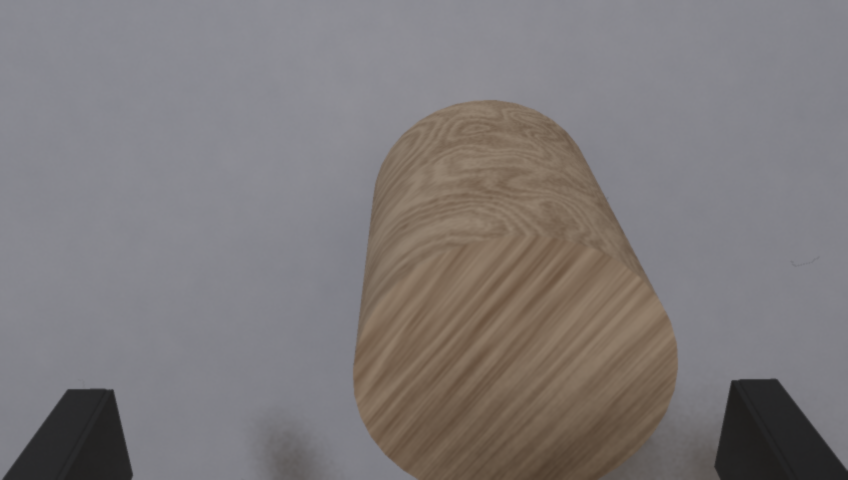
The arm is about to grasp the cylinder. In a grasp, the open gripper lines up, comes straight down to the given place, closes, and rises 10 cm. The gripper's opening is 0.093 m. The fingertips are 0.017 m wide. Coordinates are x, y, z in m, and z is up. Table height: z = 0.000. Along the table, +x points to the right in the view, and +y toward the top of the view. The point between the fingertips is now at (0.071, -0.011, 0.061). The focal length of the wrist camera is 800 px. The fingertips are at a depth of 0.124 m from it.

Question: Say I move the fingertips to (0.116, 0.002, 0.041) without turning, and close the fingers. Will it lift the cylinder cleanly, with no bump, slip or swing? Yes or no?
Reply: No
